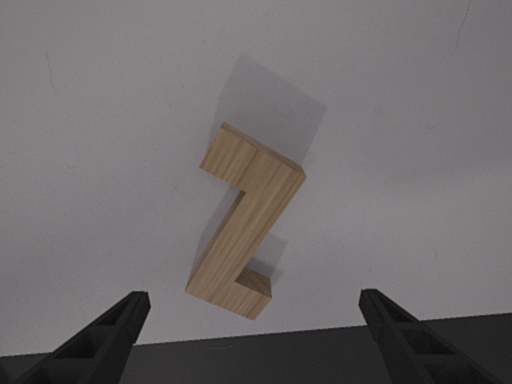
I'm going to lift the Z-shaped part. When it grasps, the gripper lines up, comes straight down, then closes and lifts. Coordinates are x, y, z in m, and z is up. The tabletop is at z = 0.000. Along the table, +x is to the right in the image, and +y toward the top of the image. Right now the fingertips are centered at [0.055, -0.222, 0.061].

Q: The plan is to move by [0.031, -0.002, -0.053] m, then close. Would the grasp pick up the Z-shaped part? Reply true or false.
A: false

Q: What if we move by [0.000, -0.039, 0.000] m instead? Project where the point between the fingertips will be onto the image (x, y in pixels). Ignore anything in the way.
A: [255, 366]

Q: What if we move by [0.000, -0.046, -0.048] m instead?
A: [254, 296]
